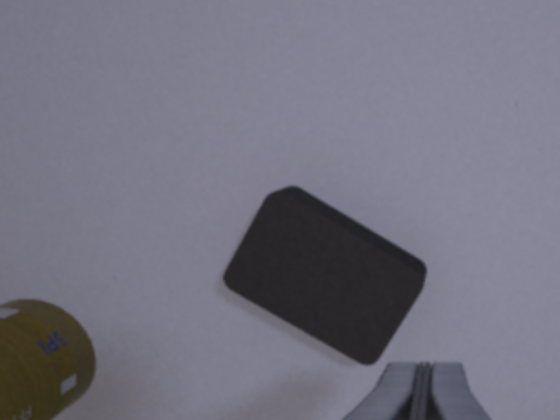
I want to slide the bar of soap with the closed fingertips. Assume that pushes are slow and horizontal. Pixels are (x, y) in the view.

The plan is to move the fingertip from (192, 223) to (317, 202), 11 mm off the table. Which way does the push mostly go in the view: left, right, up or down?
right

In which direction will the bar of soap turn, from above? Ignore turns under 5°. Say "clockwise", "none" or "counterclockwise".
clockwise
